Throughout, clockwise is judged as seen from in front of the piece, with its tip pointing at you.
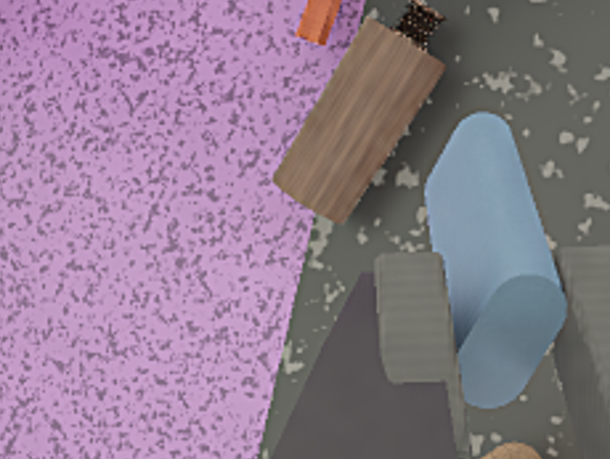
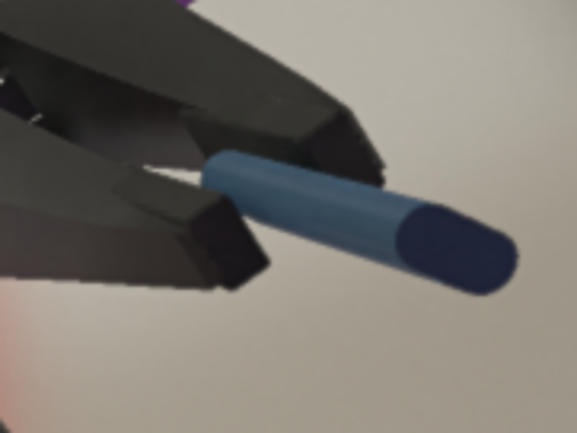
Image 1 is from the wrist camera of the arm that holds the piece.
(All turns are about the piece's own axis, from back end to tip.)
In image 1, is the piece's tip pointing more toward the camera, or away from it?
Away

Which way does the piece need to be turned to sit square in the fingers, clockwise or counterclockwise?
Clockwise
